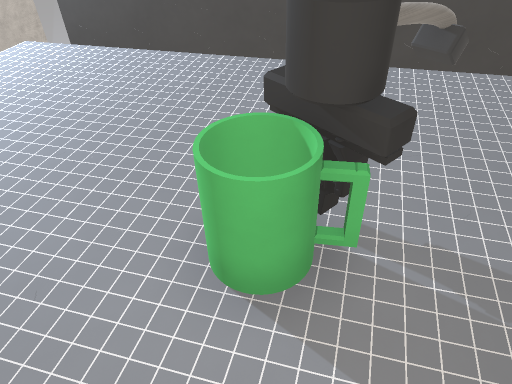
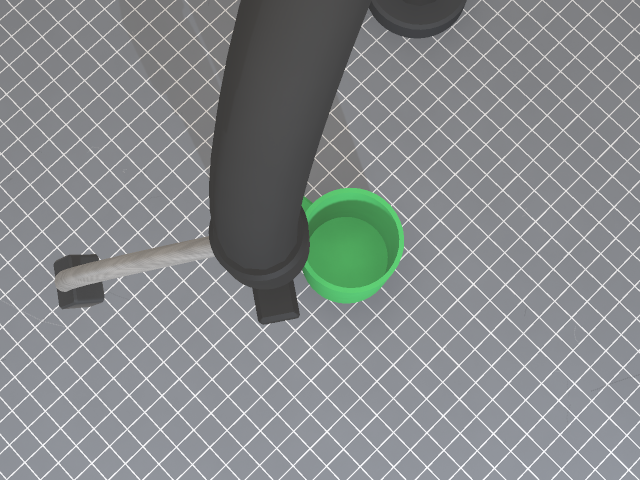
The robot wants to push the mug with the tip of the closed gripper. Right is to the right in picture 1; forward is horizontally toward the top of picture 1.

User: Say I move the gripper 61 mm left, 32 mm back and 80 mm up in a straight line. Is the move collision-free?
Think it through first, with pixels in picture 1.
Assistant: Path of the gripper's tip: (321, 204) to (235, 137)
Height above the table: 14 mm to 94 mm
After 15 mm, a finger hits the mug at (292, 166).
Answer: No
